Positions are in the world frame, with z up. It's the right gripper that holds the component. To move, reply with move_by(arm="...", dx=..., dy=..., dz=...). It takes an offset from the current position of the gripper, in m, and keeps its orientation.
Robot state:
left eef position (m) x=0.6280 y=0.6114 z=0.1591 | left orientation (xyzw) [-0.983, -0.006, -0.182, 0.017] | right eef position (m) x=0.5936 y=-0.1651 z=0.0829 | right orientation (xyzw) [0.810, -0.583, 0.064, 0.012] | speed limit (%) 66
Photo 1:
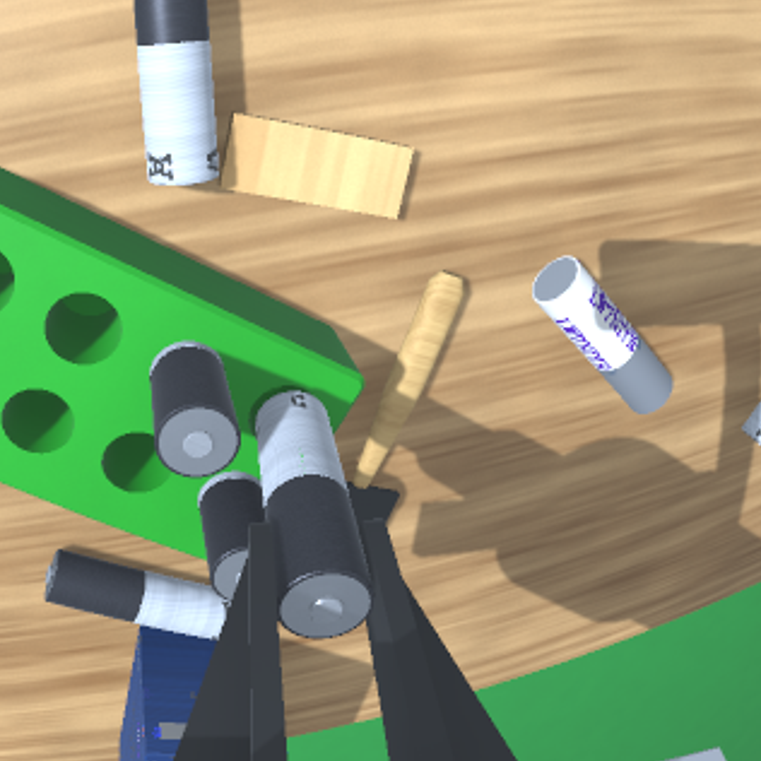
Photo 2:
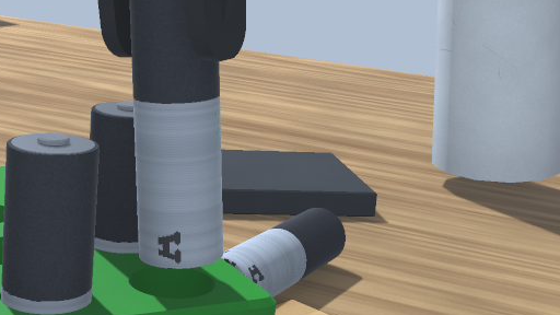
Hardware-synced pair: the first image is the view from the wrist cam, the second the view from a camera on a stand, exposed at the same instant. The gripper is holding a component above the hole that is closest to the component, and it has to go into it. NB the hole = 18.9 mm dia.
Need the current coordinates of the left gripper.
x=0.6280 y=0.6114 z=0.1591

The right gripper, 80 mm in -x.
move_by(arm="right", dx=-0.0800, dy=0.0000, dz=0.0000)
